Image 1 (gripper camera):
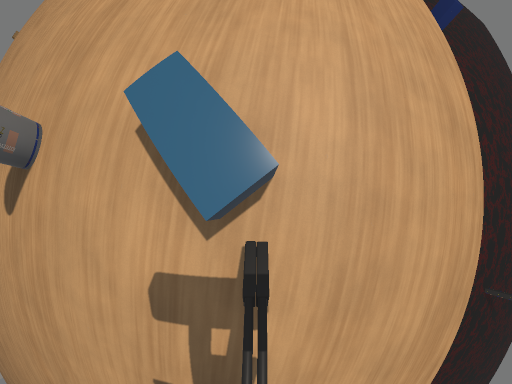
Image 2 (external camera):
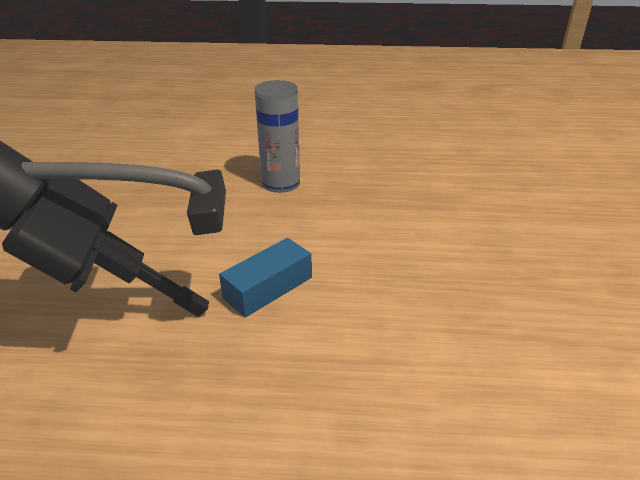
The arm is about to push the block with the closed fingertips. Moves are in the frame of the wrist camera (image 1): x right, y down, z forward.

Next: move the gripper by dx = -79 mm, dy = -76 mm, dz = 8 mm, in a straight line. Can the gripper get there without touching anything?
No.
